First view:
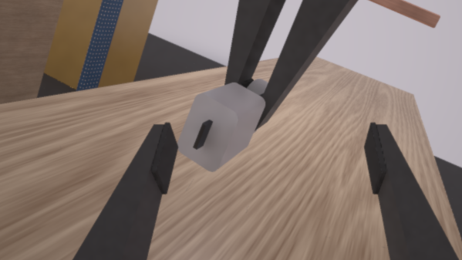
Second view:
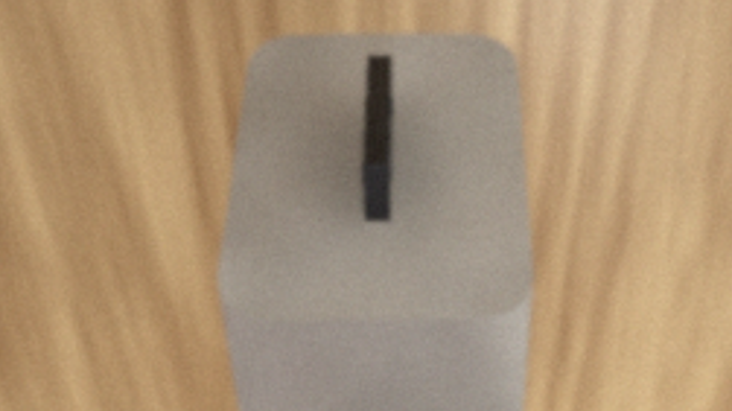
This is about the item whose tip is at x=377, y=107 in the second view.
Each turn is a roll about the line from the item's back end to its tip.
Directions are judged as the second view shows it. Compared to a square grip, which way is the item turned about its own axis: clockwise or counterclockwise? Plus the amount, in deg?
0 degrees

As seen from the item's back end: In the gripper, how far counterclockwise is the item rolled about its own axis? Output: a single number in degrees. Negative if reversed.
0
